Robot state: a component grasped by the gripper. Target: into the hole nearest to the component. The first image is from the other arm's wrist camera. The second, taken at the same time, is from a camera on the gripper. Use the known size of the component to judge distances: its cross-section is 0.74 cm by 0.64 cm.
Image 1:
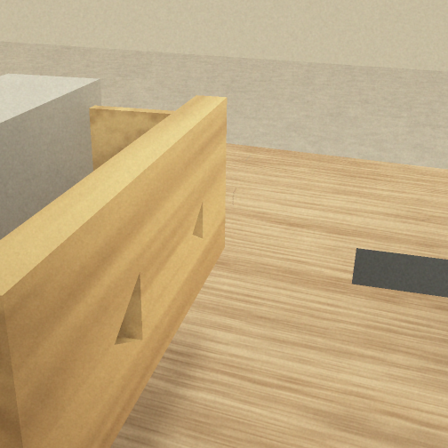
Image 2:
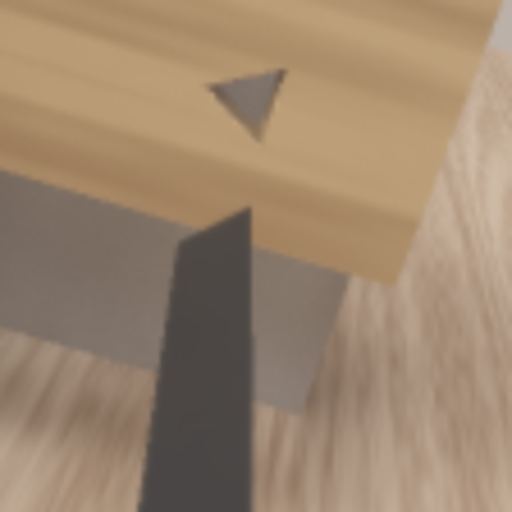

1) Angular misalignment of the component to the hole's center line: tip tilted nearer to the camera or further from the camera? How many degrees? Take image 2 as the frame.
Further, 1 degree
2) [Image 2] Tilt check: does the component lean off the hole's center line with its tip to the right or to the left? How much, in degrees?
Right, 1 degree
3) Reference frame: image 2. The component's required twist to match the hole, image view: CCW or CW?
CW
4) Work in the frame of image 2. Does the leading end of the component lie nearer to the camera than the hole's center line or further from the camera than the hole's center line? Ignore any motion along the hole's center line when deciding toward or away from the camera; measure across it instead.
Further
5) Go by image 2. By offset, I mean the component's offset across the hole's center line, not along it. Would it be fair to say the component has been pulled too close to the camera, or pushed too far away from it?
pushed
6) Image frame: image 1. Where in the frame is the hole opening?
x=199, y=224
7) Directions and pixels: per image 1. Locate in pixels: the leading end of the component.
x=354, y=269
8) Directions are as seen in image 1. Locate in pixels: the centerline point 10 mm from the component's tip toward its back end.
x=406, y=276
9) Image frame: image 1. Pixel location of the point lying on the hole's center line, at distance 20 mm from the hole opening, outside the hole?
x=295, y=235
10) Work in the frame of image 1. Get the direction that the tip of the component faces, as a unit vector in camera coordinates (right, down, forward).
[-0.96, -0.11, 0.26]
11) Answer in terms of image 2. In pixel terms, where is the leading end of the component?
x=226, y=244
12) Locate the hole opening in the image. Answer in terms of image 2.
x=250, y=101
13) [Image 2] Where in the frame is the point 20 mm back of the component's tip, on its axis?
x=221, y=340
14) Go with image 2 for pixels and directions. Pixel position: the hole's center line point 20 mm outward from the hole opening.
x=256, y=154
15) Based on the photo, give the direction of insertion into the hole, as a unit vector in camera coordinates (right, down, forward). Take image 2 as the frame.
[0.00, -0.26, 0.96]
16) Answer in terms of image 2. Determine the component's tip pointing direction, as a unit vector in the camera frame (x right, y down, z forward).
[0.03, -0.26, 0.97]
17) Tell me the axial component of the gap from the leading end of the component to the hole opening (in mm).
32.1 mm
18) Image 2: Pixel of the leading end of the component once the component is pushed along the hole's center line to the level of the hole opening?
x=223, y=141
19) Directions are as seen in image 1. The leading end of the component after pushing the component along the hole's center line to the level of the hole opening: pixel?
x=198, y=249
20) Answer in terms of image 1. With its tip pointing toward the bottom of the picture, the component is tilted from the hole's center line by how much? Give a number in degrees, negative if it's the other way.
-1
